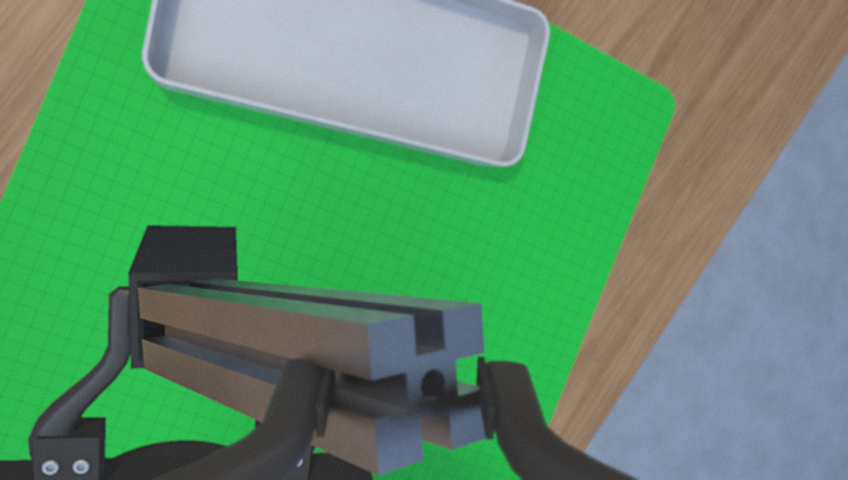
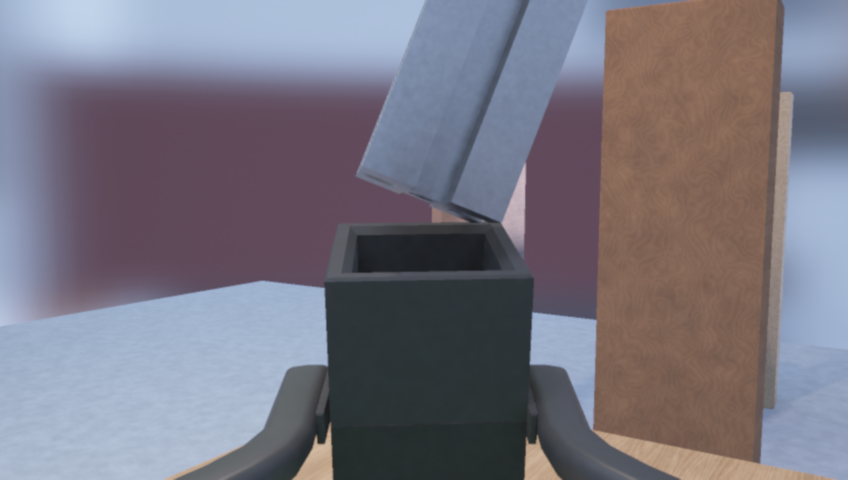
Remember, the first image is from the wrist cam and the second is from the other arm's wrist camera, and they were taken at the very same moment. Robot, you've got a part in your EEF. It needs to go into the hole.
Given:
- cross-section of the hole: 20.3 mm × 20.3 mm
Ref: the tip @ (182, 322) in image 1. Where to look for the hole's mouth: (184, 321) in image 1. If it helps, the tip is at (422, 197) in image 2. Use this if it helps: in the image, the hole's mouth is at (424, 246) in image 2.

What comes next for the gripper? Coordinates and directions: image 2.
Swing the part's tail end 21 degrees left and 18 degrees closer to the camera, pivoting on its tip. Twist it 2 degrees clockwise, as seen from its tail end. Move the part 2 mm closer to the camera. Then guide it straight in.

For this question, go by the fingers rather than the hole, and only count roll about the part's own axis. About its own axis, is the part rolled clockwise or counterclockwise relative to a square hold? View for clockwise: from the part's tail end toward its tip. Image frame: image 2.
counterclockwise
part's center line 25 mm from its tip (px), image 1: (220, 331)
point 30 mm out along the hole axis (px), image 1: (176, 374)
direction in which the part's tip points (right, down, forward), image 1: [-0.62, 0.01, 0.79]
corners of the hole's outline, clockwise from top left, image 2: (356, 228), (484, 226), (505, 267), (350, 270)
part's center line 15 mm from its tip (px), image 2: (459, 102)
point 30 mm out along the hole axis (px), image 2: (424, 29)
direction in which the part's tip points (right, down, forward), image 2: [-0.36, 0.93, -0.03]
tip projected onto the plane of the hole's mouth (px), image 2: (422, 241)
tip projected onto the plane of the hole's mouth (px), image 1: (183, 312)

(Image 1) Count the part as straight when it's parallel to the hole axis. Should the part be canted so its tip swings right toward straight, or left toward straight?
Right

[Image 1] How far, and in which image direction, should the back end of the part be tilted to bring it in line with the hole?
20° to the left

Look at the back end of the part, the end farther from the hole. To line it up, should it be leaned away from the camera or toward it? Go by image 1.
Away

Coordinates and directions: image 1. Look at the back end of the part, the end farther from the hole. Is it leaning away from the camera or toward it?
Toward it
